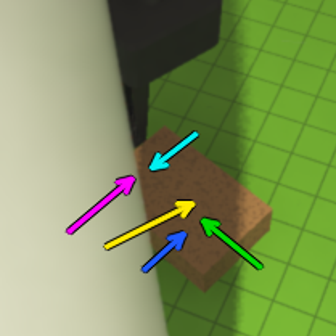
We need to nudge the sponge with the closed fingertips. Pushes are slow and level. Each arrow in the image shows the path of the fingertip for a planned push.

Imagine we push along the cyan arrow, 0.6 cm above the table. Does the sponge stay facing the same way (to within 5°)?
No
